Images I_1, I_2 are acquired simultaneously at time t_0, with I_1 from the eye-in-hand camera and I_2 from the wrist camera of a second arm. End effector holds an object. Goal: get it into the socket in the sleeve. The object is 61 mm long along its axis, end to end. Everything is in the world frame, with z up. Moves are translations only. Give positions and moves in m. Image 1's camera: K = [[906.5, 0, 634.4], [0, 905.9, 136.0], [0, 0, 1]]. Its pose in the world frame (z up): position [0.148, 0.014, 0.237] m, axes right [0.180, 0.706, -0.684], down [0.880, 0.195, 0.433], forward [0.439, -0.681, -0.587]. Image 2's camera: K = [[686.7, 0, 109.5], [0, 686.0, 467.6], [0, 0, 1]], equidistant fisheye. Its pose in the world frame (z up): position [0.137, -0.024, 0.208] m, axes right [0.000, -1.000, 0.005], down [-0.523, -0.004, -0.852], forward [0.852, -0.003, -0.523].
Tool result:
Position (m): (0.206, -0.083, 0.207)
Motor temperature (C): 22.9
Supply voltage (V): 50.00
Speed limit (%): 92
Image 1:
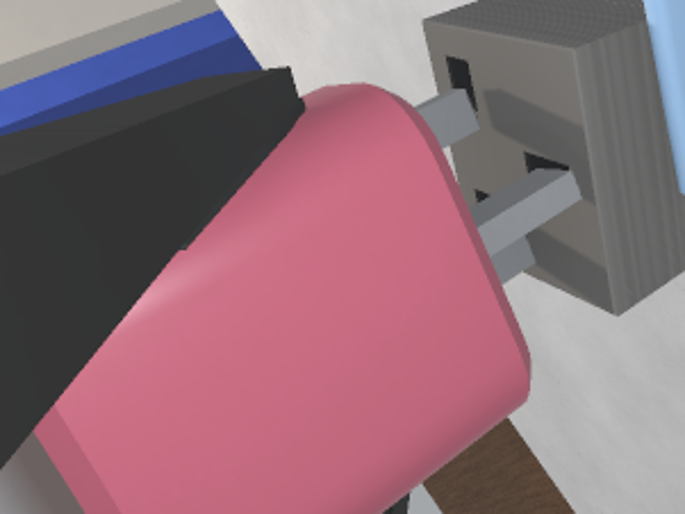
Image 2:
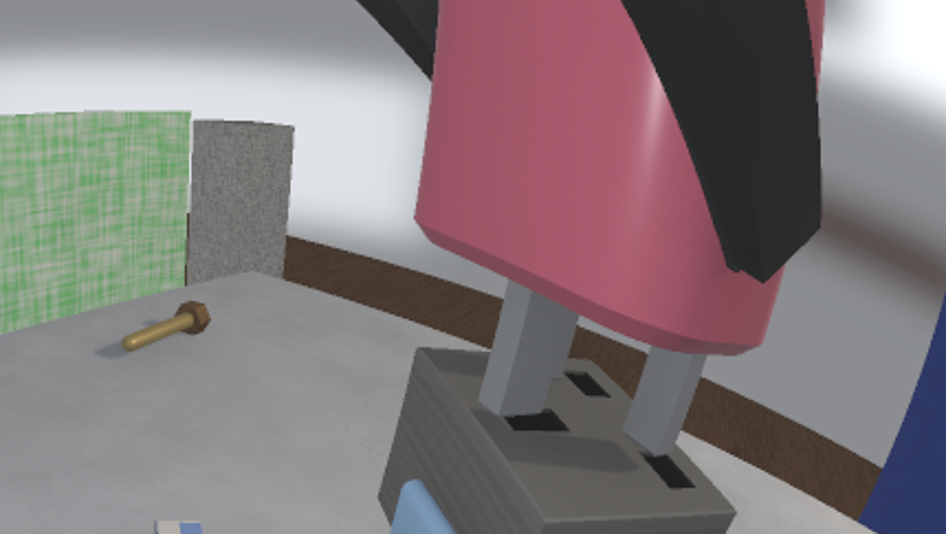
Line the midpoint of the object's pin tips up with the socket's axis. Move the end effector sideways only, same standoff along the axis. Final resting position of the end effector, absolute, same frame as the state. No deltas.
(0.206, -0.089, 0.207)
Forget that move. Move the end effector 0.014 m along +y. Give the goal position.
(0.206, -0.069, 0.207)
